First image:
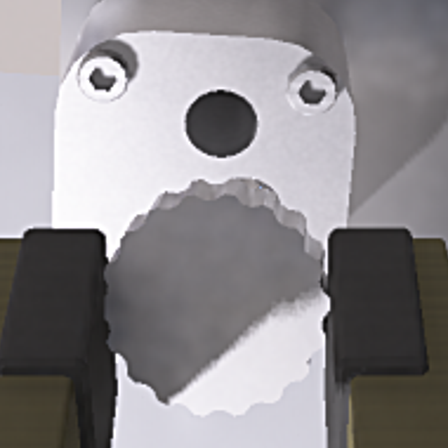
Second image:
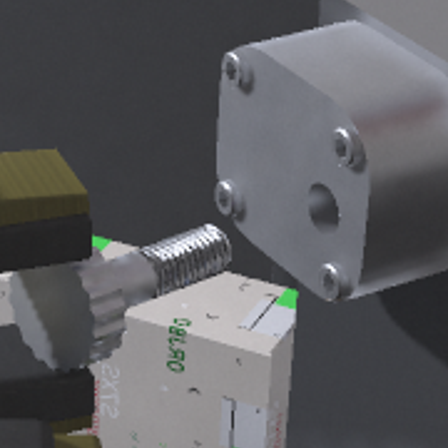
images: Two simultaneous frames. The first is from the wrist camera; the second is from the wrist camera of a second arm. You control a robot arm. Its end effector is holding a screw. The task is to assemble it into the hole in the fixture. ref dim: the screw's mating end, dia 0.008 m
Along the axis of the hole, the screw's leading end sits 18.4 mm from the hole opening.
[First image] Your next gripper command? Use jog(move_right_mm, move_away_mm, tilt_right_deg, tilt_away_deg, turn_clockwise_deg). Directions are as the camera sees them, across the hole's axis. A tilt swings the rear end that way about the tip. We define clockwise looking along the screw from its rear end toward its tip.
jog(-3.2, -2.2, 4, 12, 0)
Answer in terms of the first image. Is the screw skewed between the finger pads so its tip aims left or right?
Right
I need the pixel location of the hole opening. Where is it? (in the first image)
(221, 124)
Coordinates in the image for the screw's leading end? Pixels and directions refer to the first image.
(245, 212)
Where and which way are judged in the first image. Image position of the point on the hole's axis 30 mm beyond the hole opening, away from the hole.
(212, 243)
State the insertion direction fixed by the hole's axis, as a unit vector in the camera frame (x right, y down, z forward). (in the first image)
[0.00, -0.37, 0.93]
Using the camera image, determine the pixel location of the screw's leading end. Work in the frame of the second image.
(214, 249)
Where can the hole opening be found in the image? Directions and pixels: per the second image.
(323, 209)
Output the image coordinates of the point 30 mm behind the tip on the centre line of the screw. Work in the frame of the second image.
(68, 302)
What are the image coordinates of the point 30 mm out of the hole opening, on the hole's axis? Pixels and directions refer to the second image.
(157, 255)
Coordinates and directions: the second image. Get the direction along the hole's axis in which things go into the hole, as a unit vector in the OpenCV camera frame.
[0.89, -0.23, 0.39]
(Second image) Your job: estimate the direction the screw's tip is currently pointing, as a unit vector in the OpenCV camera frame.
[0.77, -0.26, 0.58]
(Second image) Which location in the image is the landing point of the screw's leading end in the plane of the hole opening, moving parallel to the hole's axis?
(313, 221)
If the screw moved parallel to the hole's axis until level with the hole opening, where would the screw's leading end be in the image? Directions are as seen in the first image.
(247, 142)
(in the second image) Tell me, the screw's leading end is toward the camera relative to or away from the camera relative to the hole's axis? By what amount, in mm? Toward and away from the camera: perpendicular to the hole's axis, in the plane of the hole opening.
Away, 4 mm
